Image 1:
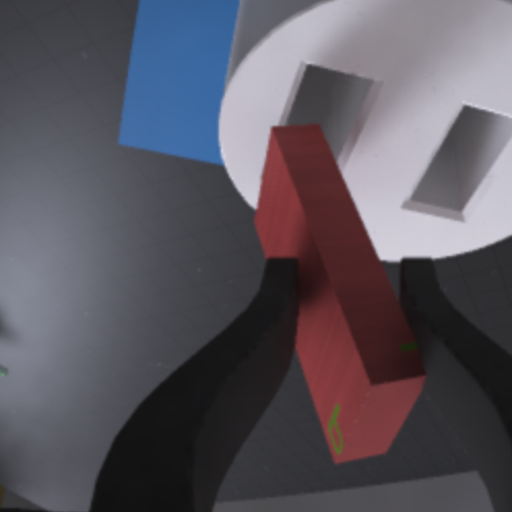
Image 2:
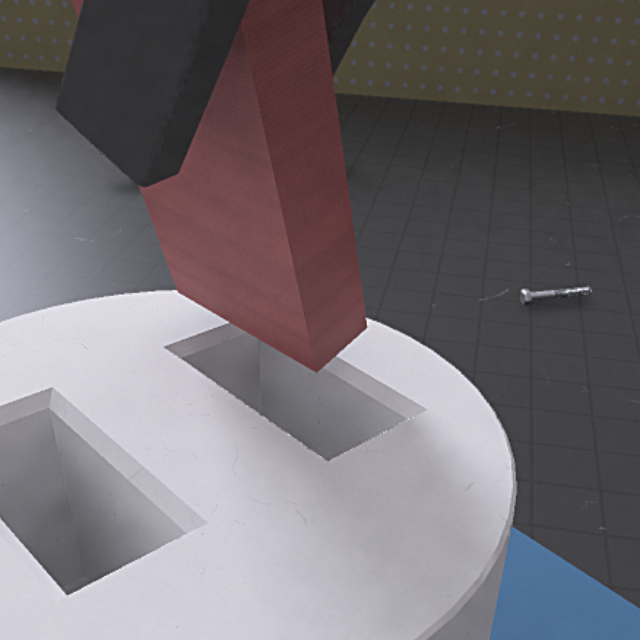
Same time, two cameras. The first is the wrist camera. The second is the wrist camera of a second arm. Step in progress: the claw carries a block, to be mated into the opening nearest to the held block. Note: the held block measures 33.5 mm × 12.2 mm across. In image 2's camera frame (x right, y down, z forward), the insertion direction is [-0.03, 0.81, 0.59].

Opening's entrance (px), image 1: x=318, y=132
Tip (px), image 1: x=284, y=175
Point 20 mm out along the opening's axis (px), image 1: x=316, y=190
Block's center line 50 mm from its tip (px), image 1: x=345, y=333
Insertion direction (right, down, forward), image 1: [0.00, -0.79, 0.61]
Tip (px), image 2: x=268, y=309
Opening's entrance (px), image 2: x=289, y=376
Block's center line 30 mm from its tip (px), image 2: x=228, y=151
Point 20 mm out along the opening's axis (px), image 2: x=287, y=260
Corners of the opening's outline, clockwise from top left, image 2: x=179, y=347, x=258, y=318, x=409, y=408, x=328, y=450
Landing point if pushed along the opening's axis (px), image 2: x=269, y=339
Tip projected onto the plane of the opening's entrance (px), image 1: x=286, y=159
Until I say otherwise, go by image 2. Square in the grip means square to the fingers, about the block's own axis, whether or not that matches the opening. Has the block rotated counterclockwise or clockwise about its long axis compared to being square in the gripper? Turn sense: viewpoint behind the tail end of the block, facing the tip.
Clockwise
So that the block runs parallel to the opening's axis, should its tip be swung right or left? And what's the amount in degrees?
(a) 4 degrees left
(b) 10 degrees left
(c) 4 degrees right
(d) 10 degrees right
b
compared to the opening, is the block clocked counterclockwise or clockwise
counterclockwise
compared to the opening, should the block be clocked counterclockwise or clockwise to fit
clockwise
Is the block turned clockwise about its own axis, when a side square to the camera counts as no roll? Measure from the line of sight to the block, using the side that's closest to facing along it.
No
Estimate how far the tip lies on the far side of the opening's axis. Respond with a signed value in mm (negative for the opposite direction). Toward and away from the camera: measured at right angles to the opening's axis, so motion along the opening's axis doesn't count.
+13
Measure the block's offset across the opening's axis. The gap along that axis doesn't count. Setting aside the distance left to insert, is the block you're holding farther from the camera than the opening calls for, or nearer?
Farther
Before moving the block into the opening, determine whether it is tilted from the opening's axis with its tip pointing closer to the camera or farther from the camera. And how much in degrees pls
Farther, 15 degrees
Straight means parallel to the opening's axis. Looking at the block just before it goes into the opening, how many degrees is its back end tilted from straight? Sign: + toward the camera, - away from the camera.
+15°
